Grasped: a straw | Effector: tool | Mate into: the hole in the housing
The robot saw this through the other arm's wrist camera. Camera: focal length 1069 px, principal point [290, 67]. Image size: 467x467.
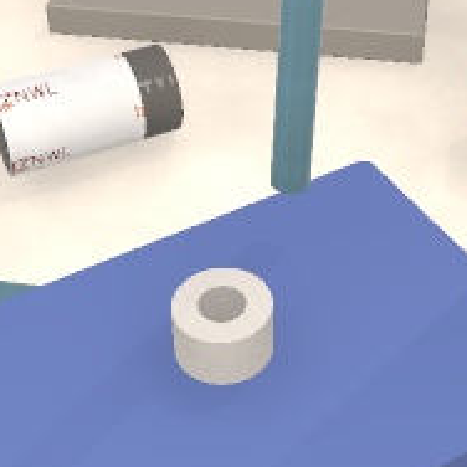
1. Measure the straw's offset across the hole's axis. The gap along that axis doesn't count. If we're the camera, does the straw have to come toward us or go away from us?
toward us
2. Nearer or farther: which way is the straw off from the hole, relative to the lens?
Farther
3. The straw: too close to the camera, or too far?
Too far
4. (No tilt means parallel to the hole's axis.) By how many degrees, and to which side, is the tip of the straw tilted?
3° to the left
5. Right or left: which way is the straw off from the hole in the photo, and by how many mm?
Right, 13.7 mm
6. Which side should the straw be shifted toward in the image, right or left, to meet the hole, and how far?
Left, 13.7 mm
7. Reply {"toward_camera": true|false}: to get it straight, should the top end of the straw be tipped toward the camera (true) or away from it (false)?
{"toward_camera": true}
